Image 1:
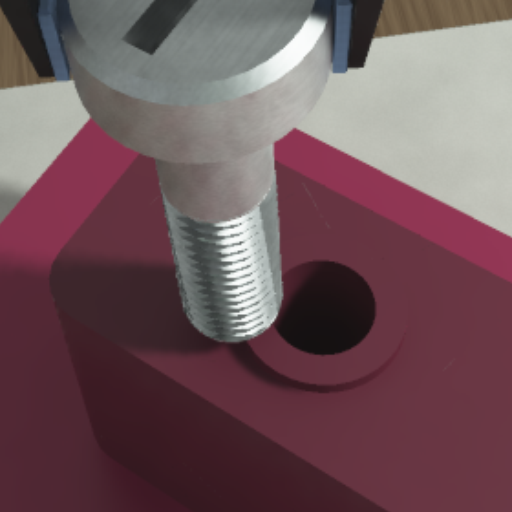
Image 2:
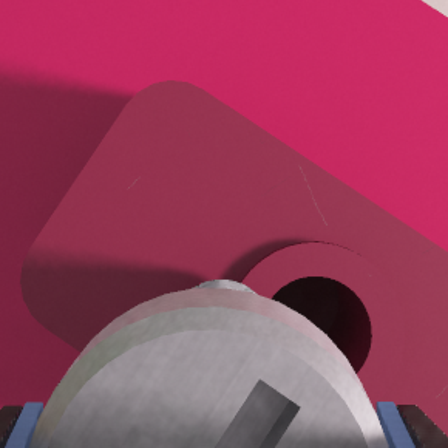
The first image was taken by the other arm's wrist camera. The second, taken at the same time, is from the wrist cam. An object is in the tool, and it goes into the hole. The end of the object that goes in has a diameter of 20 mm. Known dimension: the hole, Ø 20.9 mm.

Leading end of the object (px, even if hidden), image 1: [232, 298]
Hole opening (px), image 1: [322, 306]
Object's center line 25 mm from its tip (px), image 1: [224, 239]
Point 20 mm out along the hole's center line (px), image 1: [324, 256]
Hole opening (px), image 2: [315, 333]
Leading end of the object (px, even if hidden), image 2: [221, 332]
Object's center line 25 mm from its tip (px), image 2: [219, 358]
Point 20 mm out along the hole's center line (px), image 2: [326, 349]
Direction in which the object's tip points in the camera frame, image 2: [0.02, 0.10, 0.99]
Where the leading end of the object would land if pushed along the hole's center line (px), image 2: [221, 330]
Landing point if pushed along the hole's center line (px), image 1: [233, 305]

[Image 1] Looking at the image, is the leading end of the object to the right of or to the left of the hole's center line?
Left

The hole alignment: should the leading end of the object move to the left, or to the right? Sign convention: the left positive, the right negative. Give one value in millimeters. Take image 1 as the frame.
-17.6

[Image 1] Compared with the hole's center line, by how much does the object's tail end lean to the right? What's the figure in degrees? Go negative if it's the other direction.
-1

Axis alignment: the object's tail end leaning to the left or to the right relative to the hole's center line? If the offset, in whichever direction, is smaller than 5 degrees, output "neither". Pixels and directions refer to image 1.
neither

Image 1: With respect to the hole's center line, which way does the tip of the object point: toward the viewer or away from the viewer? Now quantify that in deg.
2 degrees away

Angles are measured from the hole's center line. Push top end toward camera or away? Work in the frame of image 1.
away

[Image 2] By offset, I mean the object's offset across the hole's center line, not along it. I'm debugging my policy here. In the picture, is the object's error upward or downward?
Upward

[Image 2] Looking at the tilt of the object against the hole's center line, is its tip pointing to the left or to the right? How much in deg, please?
1 degree right
